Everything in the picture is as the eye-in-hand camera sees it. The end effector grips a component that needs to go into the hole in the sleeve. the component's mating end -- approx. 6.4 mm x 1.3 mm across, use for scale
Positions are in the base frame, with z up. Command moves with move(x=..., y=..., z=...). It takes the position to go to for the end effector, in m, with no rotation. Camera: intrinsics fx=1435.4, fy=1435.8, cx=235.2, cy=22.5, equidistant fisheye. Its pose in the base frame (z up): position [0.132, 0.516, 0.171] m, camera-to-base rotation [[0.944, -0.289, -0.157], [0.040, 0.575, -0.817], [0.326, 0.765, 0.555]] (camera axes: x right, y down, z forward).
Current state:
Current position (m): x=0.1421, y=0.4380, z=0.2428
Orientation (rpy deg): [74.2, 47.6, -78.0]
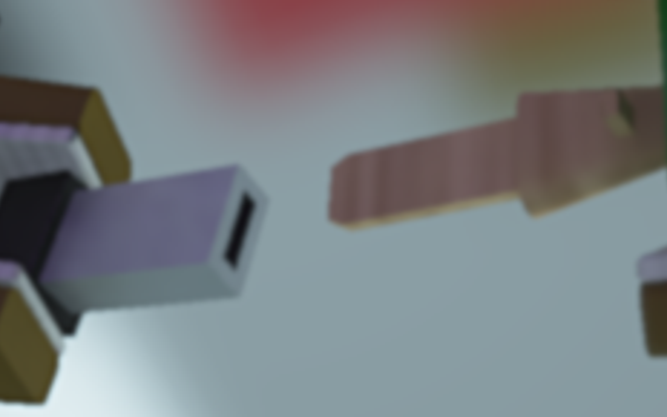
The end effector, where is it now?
x=0.1421, y=0.4380, z=0.2428

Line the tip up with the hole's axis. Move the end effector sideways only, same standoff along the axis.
move(x=0.1411, y=0.4404, z=0.2426)

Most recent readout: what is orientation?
[74.2, 47.6, -78.0]
